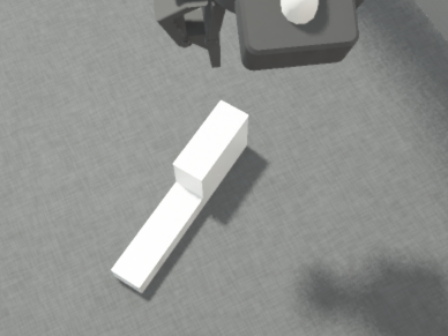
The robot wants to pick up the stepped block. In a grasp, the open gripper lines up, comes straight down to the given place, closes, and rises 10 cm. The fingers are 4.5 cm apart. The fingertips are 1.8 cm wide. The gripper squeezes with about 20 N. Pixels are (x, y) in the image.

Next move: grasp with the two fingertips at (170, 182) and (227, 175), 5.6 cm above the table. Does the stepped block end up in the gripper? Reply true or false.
false
